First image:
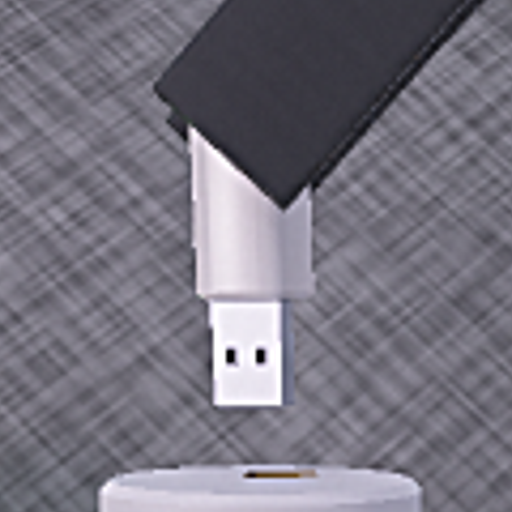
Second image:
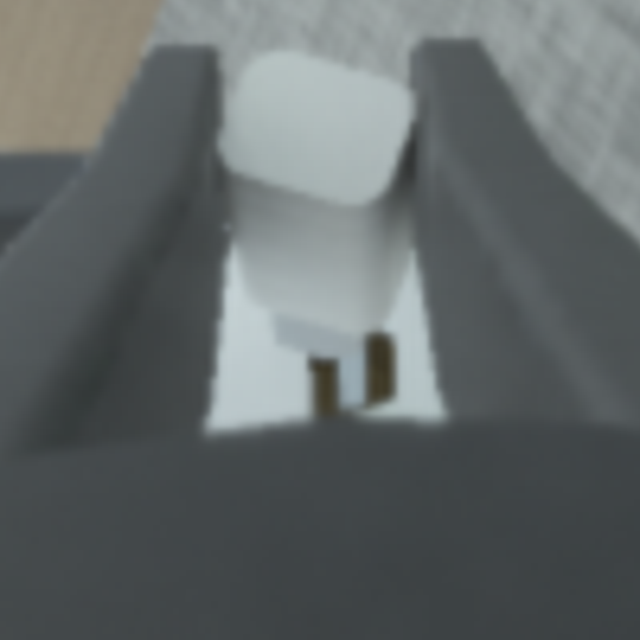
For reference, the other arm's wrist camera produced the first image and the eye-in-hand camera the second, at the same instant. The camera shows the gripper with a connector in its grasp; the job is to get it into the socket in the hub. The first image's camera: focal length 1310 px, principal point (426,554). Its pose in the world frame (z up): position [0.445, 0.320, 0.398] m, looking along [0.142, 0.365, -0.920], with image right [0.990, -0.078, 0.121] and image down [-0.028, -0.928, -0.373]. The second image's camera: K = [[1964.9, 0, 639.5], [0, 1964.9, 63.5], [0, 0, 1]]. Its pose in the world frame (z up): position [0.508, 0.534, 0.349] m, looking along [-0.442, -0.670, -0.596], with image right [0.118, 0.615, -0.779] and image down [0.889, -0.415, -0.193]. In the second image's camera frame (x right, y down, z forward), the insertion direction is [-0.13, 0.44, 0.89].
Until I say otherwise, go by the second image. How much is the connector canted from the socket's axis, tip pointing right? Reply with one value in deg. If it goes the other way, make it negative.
1
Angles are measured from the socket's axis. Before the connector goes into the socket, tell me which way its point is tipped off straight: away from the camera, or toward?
Toward
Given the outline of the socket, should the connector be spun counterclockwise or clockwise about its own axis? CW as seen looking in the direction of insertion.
Counterclockwise
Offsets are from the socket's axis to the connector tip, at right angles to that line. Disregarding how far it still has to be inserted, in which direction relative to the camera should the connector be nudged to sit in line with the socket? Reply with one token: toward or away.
toward
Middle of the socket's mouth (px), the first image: (281,473)
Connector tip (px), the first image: (260,405)
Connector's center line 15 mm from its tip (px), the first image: (255,272)
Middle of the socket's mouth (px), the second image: (352,368)
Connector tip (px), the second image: (331,315)
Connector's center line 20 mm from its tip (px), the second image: (324,226)
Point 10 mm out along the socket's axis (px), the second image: (353,333)
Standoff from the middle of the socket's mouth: 8 mm
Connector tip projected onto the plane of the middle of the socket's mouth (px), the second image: (332,344)
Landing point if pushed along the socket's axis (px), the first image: (261,475)
